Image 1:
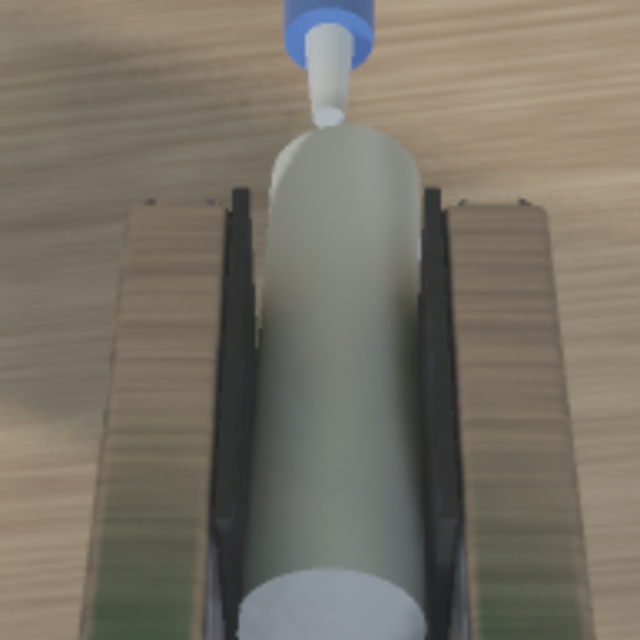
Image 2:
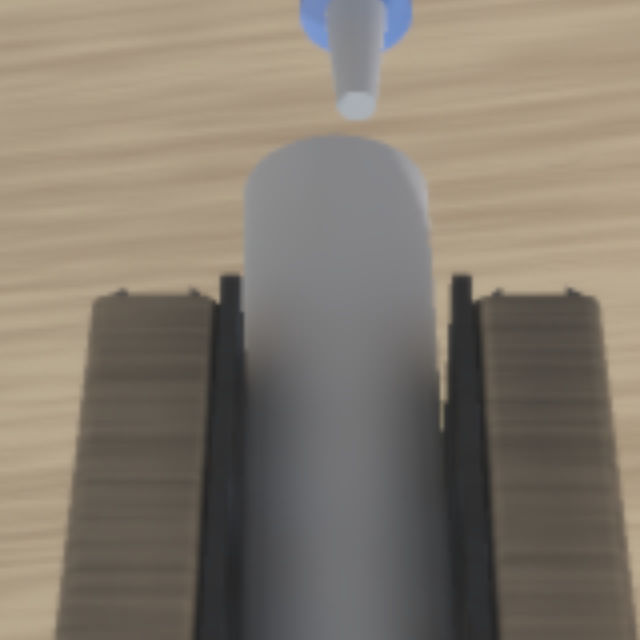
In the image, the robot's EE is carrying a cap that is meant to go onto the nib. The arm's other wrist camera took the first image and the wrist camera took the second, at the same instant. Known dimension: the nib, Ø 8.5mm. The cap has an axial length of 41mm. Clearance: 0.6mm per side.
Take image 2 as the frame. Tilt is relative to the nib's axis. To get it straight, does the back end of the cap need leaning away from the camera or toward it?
Toward the camera
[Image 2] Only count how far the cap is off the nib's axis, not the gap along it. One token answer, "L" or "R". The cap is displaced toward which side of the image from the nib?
L
